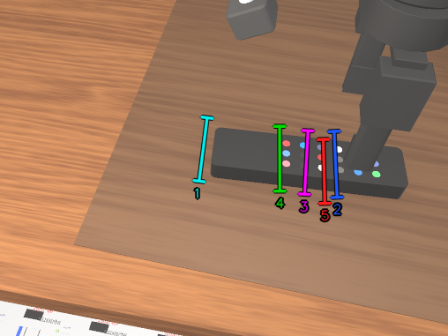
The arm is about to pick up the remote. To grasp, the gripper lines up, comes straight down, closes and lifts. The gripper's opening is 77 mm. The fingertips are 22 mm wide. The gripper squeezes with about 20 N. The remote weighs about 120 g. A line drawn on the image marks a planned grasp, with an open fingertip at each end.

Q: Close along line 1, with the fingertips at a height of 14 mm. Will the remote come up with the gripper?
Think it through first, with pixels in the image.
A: Open fingertips: (199, 181) and (207, 117)
Way in: clear.
The fingers overlap it by 5 mm from their tips.
They meet a corner or a slope.
That's too steep for friction to hold.
Answer: No
